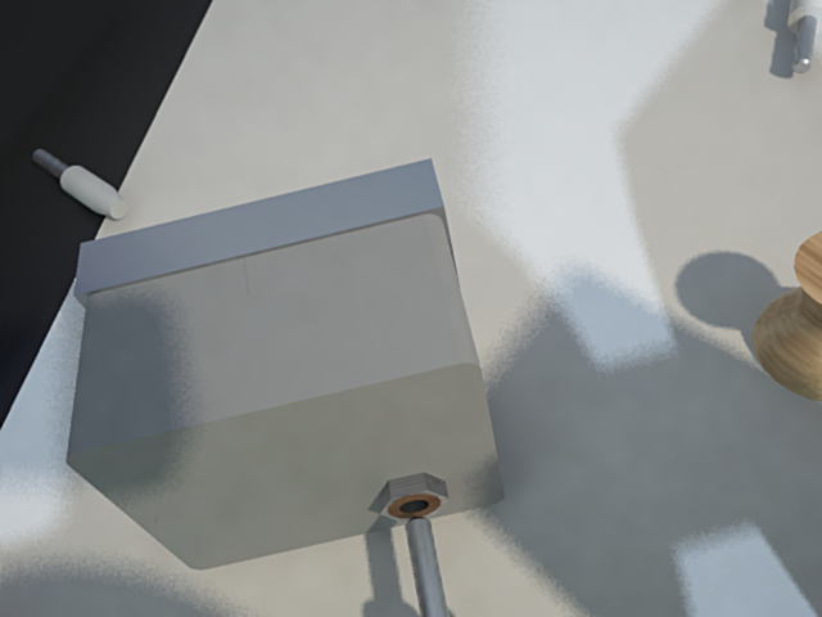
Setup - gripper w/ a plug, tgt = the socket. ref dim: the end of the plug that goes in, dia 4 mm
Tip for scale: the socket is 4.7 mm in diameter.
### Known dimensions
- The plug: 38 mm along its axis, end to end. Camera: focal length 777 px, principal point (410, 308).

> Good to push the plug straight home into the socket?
Yes. It's lined up and straight, so guide it straight in.
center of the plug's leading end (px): (417, 520)
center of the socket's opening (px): (414, 506)
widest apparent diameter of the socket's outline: 30 px
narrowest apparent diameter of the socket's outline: 13 px
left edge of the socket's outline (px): (399, 509)
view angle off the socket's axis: 66°
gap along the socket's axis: 2 mm
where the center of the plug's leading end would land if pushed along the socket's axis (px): (414, 506)
